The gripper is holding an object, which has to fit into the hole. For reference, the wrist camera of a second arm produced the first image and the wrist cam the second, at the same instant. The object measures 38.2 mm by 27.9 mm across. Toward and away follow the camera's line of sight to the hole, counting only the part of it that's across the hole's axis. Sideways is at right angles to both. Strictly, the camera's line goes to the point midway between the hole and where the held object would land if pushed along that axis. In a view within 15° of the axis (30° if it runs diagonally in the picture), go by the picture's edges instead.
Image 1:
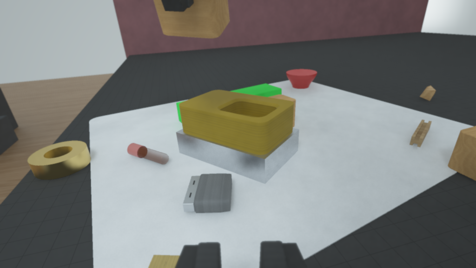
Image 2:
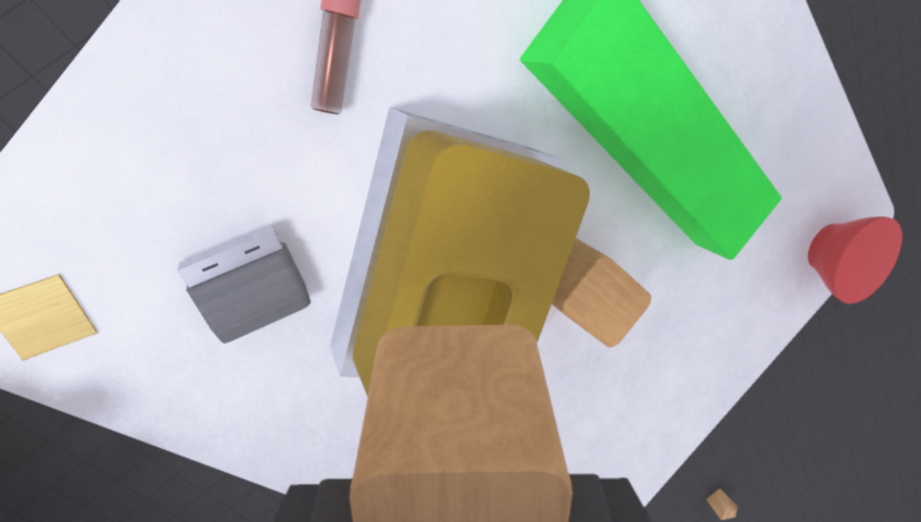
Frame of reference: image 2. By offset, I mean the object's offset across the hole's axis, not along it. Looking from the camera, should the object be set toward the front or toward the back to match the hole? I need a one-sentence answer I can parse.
It should be set toward the back.

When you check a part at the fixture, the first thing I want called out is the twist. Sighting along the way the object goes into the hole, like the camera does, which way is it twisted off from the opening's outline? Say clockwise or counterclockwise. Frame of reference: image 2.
counterclockwise

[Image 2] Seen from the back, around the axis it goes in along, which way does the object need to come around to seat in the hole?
Clockwise

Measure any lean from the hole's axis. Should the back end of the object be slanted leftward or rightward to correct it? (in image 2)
It should be slanted rightward.

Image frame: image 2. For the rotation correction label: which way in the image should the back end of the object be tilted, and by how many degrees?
Right, 21°

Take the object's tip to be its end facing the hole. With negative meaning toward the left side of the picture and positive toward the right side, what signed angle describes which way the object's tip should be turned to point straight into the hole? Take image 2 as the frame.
-21°

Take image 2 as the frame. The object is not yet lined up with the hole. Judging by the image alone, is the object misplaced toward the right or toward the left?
Toward the left

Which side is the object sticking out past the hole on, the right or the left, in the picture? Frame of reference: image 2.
left
